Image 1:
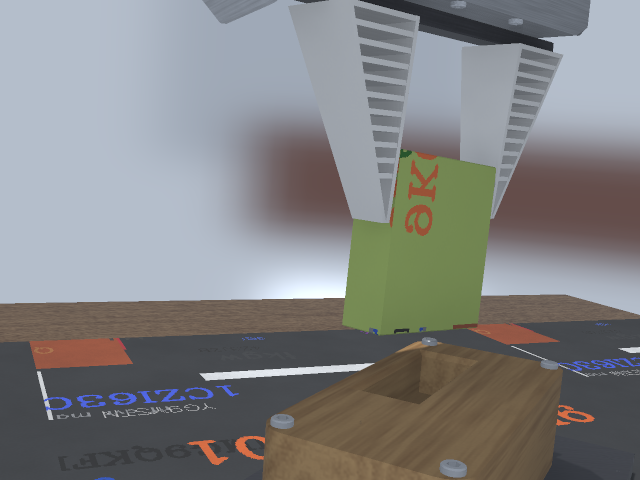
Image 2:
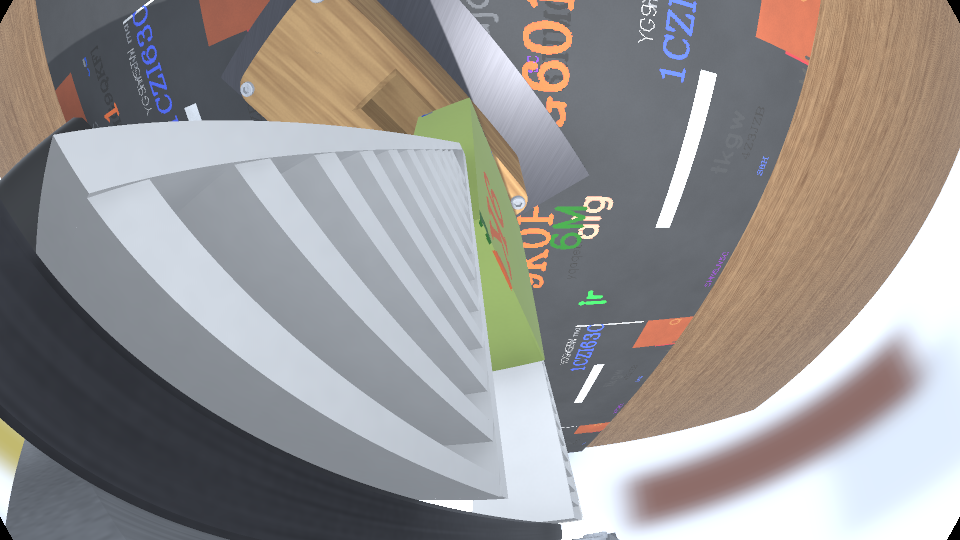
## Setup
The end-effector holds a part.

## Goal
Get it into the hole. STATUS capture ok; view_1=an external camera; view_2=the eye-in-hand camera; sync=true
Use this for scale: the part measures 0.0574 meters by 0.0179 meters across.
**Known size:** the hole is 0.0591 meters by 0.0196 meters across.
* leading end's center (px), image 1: [413, 326]

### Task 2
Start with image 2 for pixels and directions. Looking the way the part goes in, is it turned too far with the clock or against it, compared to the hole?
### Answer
With it
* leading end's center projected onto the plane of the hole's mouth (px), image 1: [410, 358]
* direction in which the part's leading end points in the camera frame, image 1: [-0.10, 0.99, 0.07]

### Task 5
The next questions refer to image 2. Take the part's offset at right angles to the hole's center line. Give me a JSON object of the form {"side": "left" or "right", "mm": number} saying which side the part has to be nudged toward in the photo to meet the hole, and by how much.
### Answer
{"side": "left", "mm": 18}

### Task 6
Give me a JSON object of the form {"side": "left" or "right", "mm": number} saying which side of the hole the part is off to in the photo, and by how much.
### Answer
{"side": "right", "mm": 18}
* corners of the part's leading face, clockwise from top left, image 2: [420, 117], [468, 98], [517, 222], [478, 233]
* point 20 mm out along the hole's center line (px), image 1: [424, 317]
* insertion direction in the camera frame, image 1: [-0.07, 0.99, 0.12]

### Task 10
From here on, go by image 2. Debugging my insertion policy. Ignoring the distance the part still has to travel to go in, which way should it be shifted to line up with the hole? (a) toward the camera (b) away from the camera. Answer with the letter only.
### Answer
a

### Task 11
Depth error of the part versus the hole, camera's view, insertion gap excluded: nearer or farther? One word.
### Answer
farther
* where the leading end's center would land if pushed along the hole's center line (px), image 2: [474, 159]
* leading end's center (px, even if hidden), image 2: [474, 174]
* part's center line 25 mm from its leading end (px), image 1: [420, 260]

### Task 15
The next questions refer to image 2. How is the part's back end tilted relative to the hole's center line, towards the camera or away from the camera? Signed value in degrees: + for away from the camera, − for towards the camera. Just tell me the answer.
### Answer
3

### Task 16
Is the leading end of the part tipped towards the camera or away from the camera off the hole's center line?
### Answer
towards
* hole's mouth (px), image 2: [429, 146]
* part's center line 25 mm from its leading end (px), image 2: [477, 217]
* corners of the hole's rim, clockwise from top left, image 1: [357, 387], [422, 351], [471, 361], [415, 401]

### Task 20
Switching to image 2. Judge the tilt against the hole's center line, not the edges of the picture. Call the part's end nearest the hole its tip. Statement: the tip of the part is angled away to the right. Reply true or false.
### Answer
false

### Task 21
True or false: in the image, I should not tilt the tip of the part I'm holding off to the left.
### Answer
True
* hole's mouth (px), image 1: [419, 373]
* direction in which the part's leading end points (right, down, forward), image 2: [-0.05, -0.74, 0.67]

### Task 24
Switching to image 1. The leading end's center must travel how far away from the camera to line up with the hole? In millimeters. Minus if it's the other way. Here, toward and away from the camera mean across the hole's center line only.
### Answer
-18

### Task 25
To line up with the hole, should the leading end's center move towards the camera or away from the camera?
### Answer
towards
